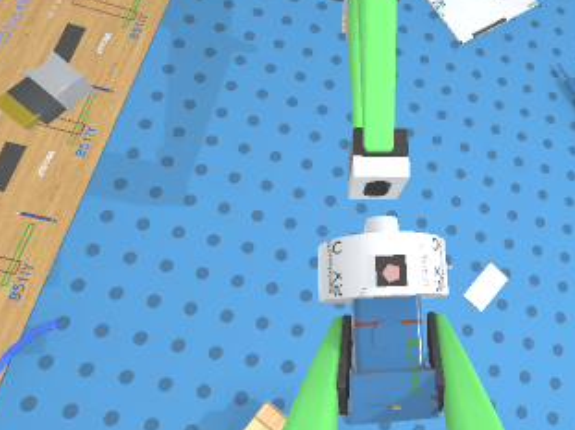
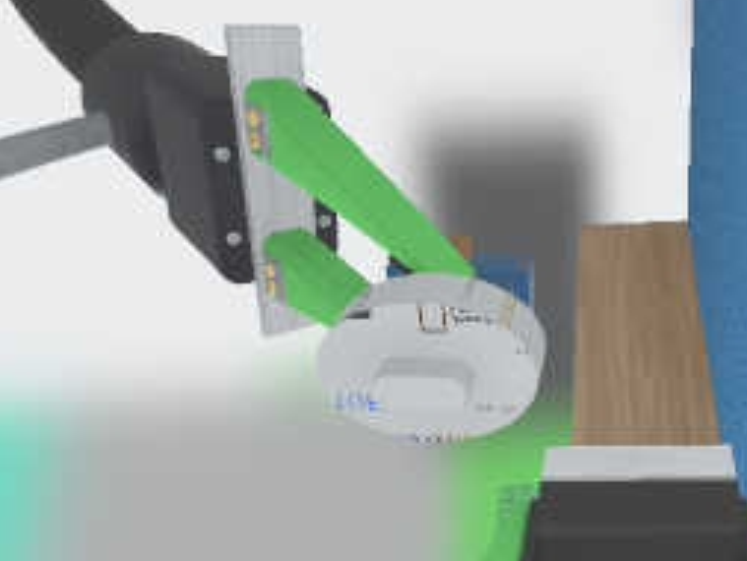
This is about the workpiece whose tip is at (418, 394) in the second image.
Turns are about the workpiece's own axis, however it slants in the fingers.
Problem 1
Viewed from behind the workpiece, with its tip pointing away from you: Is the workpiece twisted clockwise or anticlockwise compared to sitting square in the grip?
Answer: clockwise
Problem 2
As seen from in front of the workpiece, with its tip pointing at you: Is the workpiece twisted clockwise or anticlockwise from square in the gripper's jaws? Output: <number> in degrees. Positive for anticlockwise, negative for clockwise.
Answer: 6
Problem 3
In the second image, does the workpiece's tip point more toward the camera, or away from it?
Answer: toward
